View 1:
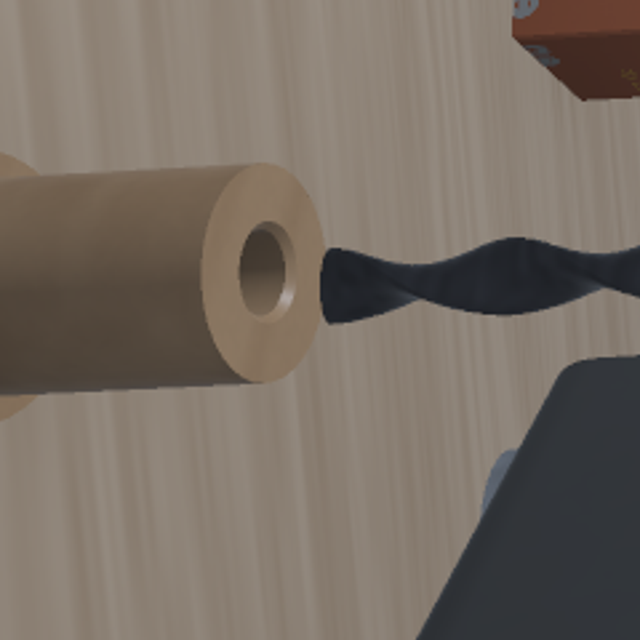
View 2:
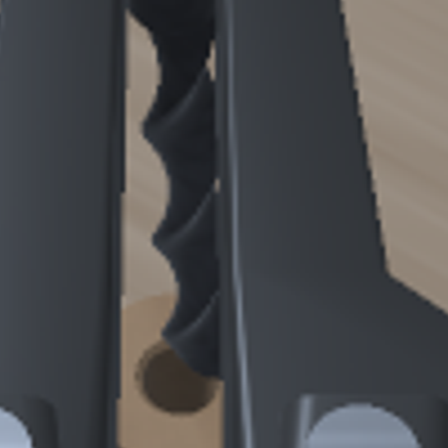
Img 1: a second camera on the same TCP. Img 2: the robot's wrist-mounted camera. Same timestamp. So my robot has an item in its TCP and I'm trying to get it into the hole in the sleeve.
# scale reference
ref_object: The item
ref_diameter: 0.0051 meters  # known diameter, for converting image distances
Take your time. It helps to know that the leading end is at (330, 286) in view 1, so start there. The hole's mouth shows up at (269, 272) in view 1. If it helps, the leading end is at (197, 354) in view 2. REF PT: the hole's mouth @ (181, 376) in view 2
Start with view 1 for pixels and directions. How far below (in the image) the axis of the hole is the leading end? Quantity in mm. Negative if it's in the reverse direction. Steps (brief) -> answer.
Leading end at (330, 286), hole at (269, 272)
Gap along the axis ≈ 4.0 mm
Pushed straight in, it lands at (272, 289)
Its miss has a component of 17.3 px toward the bottom of the picture
Scale that way ≈ 15.0 px/mm
Offset = 17.3 / 15.0 = 1.2 mm
=> 1.2
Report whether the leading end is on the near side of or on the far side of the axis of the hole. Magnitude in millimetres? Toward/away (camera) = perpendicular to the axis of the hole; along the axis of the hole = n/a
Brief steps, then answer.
View 1: leading end at (330, 286), hole at (269, 272)
View 2: leading end at (197, 354), hole at (181, 376)
Let g be the gap along the axis, d the offset away from view 1's camera, and s the offset downward in view 1
s ≈ 1.2 mm
In view 1 it looks 3.6 mm out along the axis: 0.86 g + 0.5 d = 3.6
In view 2 it looks 1.1 mm across the axis (right is positive): 0.66 d + 0.75 s = 1.1
Solving: g = 4.0 mm, d = 0.3 mm
=> far side, 0.3 mm
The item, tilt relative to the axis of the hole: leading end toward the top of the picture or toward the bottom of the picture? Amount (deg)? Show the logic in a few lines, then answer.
Leading end at (330, 286)
10 mm back along its center line: (470, 278)
If it were straight, that would be at (476, 278)
The difference has a component of 0.8 px toward the top of the picture
At about 15.17 px/mm, that's 0.8 / 15.17 = 0.1 mm
Its back end leans asin(0.1 / 10) = 1° that way, so its leading end points toward the bottom of the picture
=> down, 1 degree
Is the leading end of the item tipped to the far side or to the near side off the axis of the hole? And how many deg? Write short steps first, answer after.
If it were straight, the item would be seen about 62° from end-on
It's seen about 56° from end-on
Its back end leans 62 - 56 = 6° to the near side, so its leading end points to the far side
=> far side, 6 degrees
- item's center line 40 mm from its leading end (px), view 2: (174, 18)
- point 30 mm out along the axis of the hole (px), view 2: (196, 126)
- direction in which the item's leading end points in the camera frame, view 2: [0.04, 0.62, 0.79]
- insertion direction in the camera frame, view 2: [-0.03, 0.67, 0.75]
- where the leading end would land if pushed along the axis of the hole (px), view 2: (195, 383)
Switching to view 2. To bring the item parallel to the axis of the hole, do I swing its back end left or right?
right
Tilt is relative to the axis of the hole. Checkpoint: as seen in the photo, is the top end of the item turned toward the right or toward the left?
left
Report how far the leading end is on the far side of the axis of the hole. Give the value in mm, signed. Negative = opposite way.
-0.5
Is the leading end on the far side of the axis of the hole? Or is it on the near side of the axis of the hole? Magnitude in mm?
near side, 0.5 mm
